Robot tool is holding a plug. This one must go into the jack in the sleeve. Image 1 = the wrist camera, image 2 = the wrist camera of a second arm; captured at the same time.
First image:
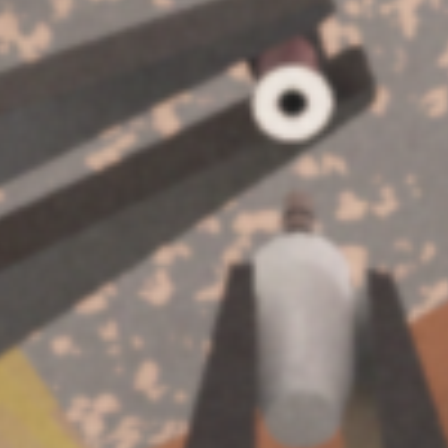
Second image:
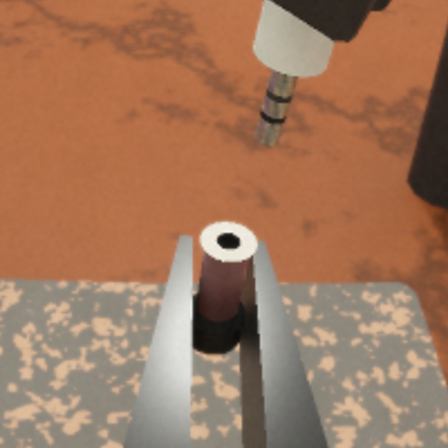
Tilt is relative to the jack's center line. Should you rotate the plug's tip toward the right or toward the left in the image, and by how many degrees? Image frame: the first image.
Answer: Toward the left, 3°

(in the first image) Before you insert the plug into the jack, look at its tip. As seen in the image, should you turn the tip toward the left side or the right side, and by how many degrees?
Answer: The left side, 3 degrees

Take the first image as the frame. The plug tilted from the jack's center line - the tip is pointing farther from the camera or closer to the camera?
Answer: closer
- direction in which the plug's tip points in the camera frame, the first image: [0.06, -0.44, 0.90]
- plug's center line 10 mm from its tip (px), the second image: (283, 80)
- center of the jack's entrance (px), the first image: (292, 103)
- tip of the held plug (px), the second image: (266, 140)
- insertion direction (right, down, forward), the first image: [0.03, -0.35, 0.94]
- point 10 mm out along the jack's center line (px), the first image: (296, 135)
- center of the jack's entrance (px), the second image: (228, 241)
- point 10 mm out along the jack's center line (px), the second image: (237, 191)
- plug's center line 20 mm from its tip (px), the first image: (300, 312)
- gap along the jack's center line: 20.8 mm
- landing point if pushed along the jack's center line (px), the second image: (245, 250)

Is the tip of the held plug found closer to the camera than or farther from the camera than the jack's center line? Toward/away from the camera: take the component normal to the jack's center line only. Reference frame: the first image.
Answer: farther
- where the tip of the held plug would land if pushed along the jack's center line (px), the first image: (288, 127)
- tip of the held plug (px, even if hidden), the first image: (297, 202)
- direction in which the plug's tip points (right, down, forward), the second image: [-0.13, 0.75, 0.65]

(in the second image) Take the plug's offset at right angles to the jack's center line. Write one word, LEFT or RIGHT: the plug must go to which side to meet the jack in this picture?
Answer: LEFT

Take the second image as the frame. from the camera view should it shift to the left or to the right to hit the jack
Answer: to the left
